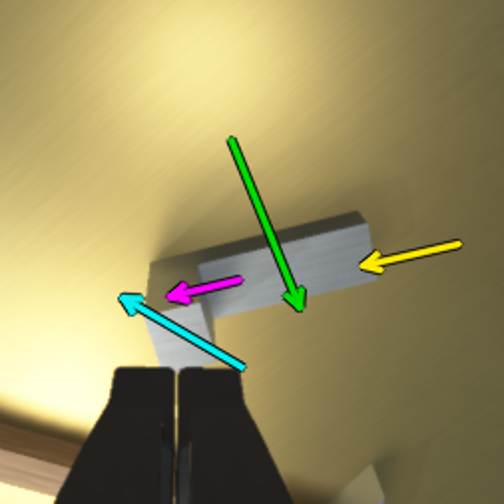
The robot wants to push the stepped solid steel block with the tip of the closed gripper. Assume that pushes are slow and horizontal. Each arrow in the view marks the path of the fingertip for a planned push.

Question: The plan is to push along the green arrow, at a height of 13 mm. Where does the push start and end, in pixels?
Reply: From [231, 140] to [299, 307]

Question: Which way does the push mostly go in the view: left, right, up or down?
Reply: down

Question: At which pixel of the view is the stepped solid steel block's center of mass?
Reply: [235, 285]

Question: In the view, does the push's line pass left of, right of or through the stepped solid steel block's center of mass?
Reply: Right of it

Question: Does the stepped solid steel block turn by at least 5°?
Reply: Yes.
